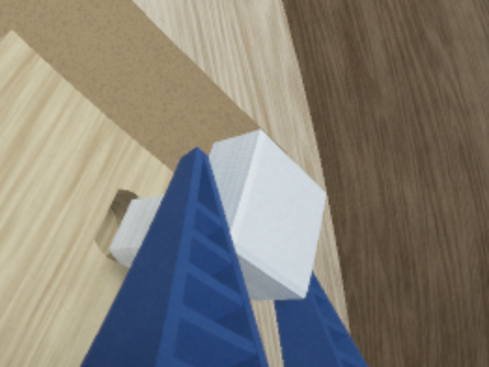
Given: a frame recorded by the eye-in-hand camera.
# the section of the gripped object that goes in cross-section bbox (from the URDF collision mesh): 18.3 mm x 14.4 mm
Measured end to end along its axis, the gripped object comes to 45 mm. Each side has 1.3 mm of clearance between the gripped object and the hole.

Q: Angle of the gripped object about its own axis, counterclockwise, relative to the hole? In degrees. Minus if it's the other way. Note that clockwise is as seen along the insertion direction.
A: -0.8
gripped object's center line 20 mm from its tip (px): [192, 228]

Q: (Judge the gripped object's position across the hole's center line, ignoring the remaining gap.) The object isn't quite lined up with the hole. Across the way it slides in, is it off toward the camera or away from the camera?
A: toward
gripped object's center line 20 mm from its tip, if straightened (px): [192, 228]
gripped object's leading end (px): [135, 233]

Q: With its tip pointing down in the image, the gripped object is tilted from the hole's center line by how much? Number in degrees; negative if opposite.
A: 0.0
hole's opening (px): [123, 225]
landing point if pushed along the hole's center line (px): [114, 235]
